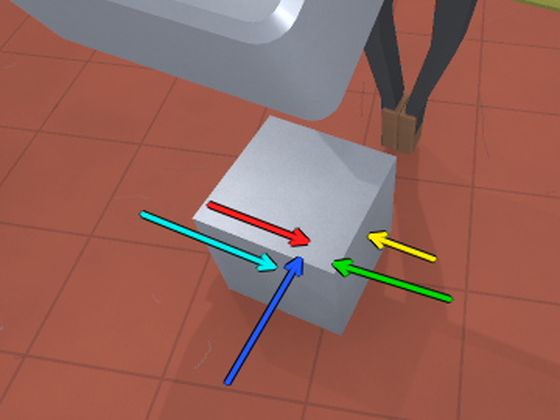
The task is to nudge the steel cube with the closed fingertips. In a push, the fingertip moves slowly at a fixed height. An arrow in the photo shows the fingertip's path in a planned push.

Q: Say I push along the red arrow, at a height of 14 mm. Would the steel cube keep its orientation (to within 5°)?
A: Yes.
